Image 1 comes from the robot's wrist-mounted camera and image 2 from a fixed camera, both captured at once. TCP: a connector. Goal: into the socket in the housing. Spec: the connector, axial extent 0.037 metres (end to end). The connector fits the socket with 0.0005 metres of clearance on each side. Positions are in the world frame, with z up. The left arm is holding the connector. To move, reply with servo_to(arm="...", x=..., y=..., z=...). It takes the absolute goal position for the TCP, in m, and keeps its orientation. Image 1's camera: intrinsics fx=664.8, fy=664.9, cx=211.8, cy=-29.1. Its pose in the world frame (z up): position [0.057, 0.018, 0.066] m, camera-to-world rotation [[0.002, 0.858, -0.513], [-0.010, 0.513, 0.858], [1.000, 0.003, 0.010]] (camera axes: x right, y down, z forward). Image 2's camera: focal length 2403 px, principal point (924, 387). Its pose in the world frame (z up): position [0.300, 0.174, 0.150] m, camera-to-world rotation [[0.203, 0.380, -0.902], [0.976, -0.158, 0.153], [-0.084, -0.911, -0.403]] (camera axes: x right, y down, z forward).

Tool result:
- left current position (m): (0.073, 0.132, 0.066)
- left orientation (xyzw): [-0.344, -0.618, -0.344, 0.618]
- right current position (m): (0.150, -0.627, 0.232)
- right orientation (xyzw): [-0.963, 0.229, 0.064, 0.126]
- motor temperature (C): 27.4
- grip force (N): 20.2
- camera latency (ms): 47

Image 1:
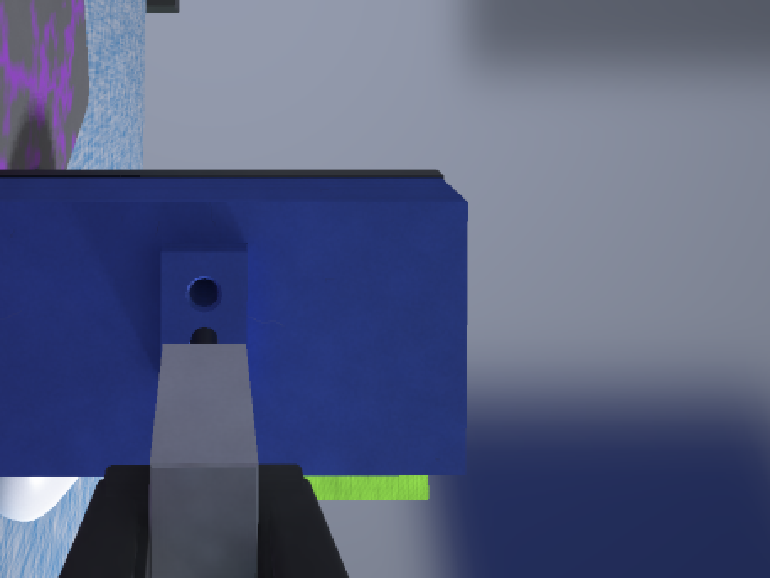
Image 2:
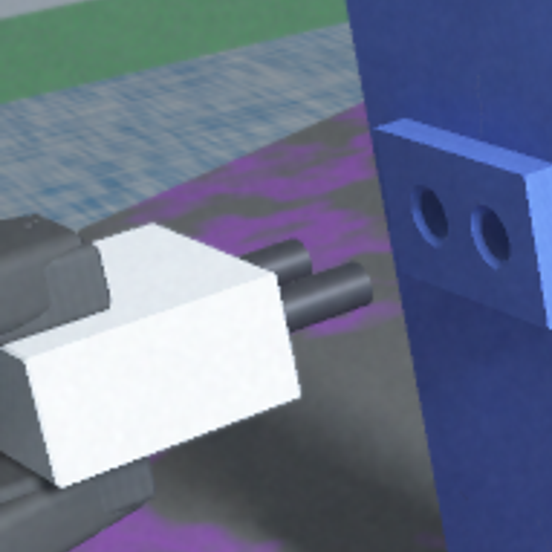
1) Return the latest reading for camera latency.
47 ms
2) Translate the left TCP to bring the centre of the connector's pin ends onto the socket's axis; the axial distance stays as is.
servo_to(arm="left", x=0.073, y=0.132, z=0.066)
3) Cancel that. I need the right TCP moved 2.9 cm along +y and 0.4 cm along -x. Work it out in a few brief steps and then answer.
Now at (0.150, -0.627, 0.232)
Move by (-0.004, 0.029, 0.000)
x: 0.150 - 0.004 = 0.146
y: -0.627 + 0.029 = -0.598
z: 0.232 + 0.000 = 0.232
Answer: servo_to(arm="right", x=0.146, y=-0.598, z=0.232)
